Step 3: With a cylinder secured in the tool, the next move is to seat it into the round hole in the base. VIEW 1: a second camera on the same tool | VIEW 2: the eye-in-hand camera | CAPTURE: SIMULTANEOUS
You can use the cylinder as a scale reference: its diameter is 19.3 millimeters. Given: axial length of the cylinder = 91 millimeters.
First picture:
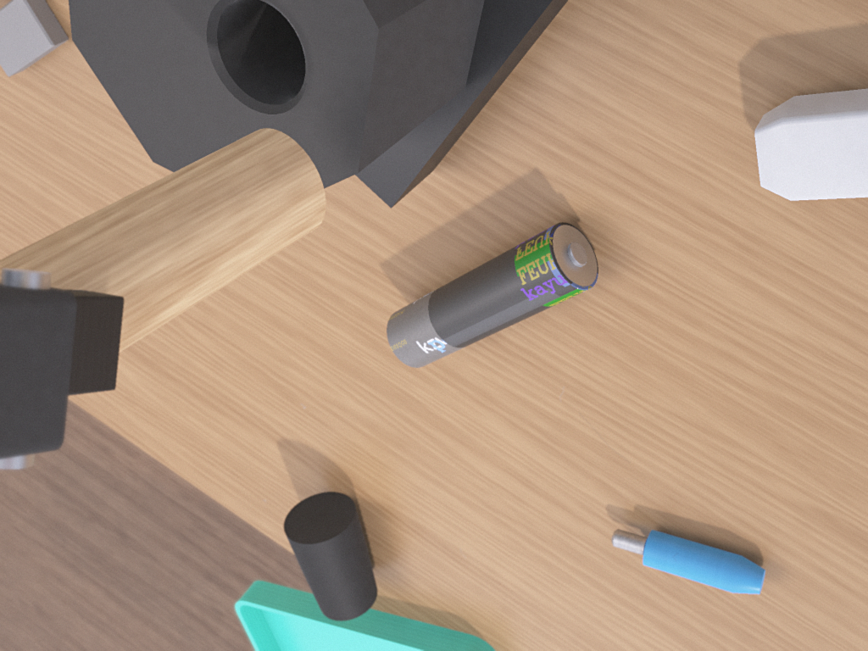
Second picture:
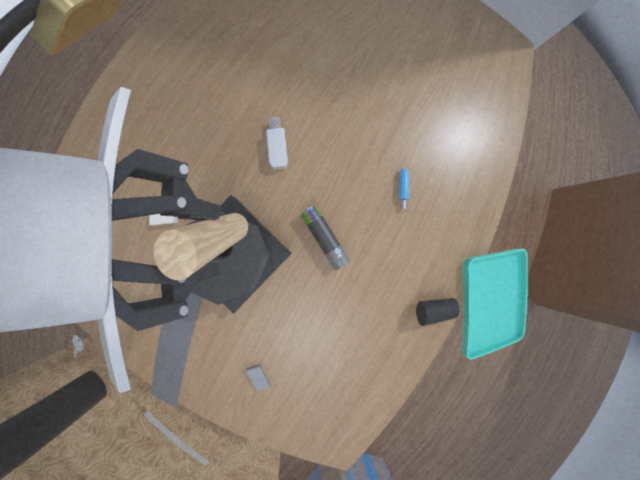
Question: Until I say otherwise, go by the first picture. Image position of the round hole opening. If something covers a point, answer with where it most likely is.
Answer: [256, 55]
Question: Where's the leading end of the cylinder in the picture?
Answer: [284, 181]
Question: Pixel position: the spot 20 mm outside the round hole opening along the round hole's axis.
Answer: [183, 94]
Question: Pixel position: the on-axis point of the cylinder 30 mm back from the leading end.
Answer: [144, 260]
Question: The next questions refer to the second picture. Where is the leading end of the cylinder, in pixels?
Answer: [234, 226]
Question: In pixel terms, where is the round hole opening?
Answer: [220, 245]
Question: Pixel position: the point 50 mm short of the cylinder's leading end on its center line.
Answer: [210, 238]
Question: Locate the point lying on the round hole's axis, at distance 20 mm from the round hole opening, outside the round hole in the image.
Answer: [211, 246]
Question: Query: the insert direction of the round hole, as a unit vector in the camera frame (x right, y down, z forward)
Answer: [-0.07, 0.00, 1.00]
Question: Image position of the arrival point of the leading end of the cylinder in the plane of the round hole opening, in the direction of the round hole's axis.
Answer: [240, 227]
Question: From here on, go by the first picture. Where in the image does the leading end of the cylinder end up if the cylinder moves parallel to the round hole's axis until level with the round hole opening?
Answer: [336, 143]
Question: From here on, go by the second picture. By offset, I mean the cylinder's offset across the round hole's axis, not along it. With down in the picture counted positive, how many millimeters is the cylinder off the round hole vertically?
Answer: -14.3 mm
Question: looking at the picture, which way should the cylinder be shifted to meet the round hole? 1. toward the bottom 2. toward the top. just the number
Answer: 1
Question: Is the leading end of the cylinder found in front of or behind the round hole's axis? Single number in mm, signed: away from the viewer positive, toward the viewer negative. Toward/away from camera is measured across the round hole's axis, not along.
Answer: -15.9
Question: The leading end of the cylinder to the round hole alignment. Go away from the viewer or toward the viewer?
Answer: Away
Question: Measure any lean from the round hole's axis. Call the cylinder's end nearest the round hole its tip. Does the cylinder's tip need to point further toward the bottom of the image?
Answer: Yes
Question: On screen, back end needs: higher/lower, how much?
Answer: Higher, 9°
